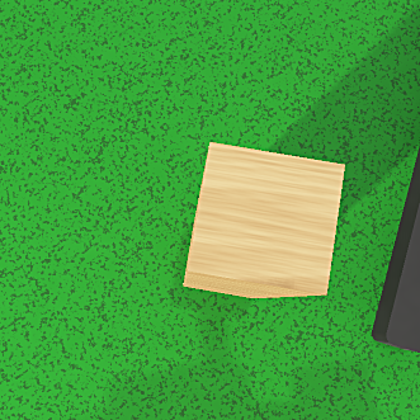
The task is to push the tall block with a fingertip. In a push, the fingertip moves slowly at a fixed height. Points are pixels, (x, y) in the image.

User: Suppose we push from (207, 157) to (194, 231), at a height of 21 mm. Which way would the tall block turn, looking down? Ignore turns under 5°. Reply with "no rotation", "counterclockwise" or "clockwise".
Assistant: counterclockwise
